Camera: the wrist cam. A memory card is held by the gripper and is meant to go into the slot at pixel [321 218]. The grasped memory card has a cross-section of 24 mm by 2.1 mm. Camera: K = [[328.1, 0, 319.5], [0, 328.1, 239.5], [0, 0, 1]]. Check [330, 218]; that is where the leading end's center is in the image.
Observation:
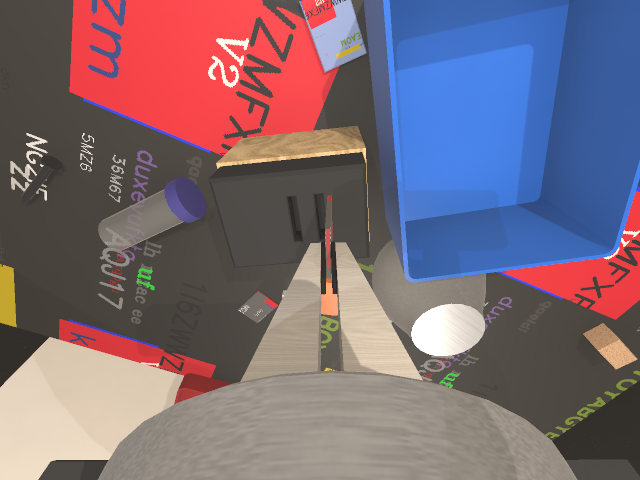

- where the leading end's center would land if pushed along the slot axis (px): [330, 209]
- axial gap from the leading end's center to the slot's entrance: 9.9 mm
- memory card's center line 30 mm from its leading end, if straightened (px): [329, 250]
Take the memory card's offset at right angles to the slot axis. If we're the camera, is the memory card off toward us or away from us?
toward us
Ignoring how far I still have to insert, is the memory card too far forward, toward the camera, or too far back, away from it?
It's too far forward.
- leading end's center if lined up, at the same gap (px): [320, 226]
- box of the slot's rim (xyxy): [314, 194, 327, 240]
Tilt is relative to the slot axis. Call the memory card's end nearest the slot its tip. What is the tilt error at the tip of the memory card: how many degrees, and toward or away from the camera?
2° toward the camera
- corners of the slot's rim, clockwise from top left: [314, 195], [322, 194], [327, 239], [319, 240]
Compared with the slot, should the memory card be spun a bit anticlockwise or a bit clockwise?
anticlockwise
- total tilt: 2°
